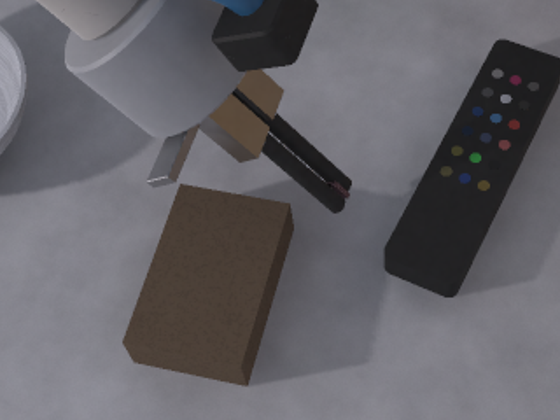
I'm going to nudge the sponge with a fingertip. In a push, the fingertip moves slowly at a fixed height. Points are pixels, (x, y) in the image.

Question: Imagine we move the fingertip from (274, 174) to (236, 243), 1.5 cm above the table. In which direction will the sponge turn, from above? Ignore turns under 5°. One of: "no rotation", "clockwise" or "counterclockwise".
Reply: no rotation
